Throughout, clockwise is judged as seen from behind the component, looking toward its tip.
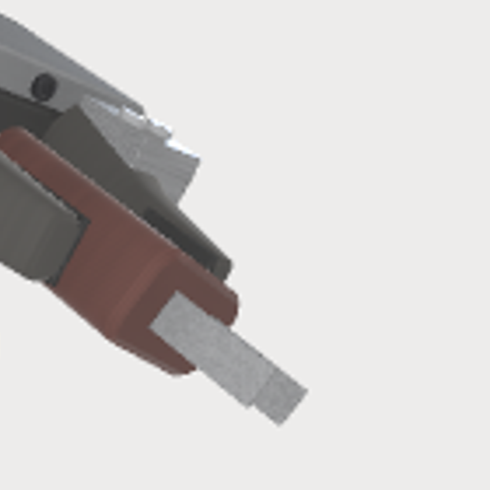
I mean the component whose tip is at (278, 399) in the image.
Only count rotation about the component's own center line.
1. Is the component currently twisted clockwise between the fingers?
no
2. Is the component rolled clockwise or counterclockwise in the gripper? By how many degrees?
counterclockwise, 12°
